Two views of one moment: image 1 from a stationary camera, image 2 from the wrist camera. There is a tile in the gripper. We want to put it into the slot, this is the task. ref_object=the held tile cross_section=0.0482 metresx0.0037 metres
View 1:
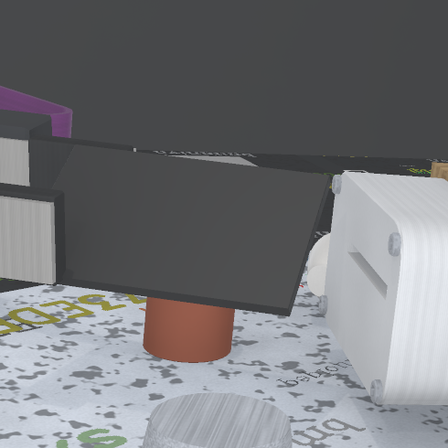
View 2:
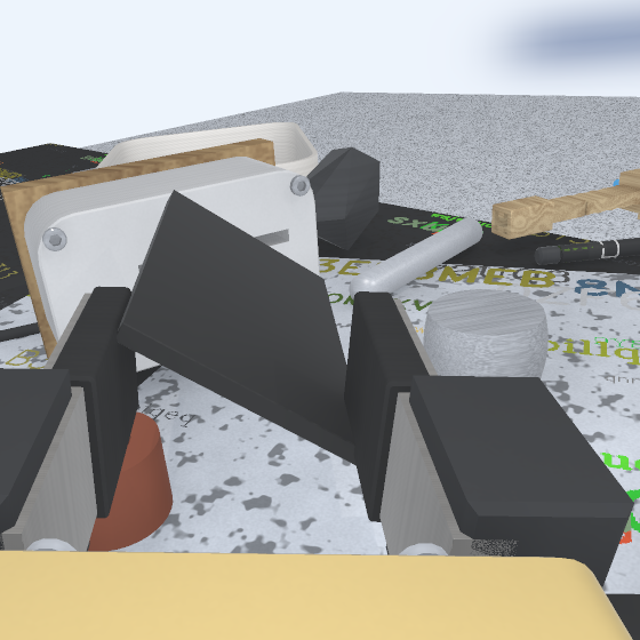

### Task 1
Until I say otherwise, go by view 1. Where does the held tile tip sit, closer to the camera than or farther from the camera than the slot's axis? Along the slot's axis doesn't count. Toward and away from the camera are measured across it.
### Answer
Closer
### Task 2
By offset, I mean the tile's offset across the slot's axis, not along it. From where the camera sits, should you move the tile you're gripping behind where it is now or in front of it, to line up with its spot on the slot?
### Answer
Behind
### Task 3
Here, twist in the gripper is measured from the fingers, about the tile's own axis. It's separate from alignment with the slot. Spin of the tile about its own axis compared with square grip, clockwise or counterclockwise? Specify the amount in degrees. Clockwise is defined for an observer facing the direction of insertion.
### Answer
Clockwise, 31°
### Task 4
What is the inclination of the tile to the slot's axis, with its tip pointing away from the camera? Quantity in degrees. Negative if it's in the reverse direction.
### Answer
-24
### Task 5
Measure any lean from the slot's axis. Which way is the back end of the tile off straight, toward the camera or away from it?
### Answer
Away from the camera, by 24°.
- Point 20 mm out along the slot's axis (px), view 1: (297, 264)
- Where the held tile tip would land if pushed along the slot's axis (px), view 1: (371, 246)
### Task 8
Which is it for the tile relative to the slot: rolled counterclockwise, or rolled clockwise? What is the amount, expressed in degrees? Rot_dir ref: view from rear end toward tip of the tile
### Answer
Clockwise, 38°
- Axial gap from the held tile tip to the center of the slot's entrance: 17 mm
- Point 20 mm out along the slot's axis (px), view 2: (243, 271)
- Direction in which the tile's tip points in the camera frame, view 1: [0.98, 0.12, -0.13]
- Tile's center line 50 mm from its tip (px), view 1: (140, 220)
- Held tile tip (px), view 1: (310, 242)
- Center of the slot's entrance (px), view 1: (365, 267)
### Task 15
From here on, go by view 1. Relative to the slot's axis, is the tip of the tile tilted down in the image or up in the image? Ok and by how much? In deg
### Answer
Down, 5°
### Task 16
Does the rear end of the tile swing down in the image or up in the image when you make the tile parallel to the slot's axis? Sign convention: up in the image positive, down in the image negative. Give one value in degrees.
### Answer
-5
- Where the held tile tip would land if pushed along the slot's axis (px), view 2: (223, 226)
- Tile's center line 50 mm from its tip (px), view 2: (247, 322)
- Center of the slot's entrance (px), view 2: (217, 252)
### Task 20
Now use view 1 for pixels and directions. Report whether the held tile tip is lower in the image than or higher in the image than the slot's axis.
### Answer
Higher
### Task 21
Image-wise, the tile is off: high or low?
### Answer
High
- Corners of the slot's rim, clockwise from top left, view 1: (348, 239), (387, 285), (385, 300), (347, 251)
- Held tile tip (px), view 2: (247, 240)
